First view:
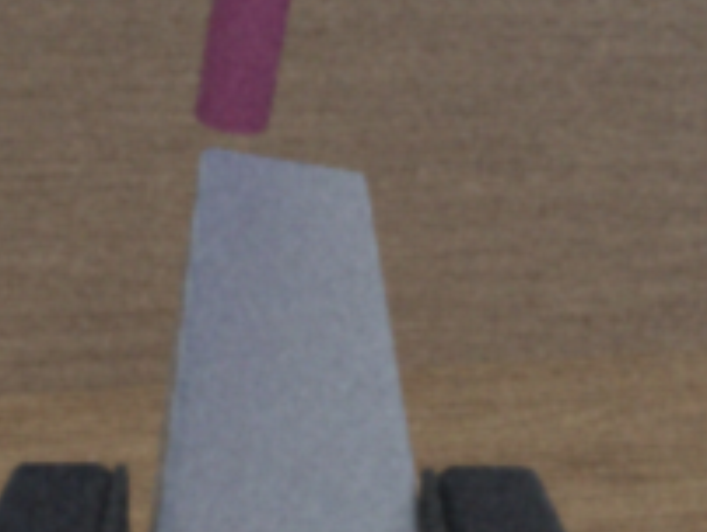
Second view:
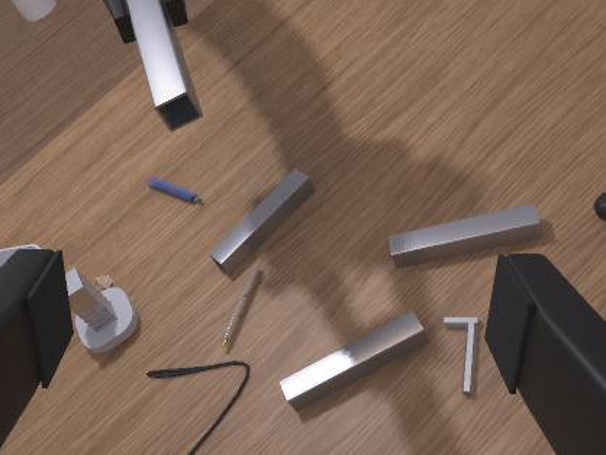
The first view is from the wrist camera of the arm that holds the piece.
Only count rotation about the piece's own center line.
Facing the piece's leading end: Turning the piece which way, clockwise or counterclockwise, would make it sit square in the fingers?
clockwise
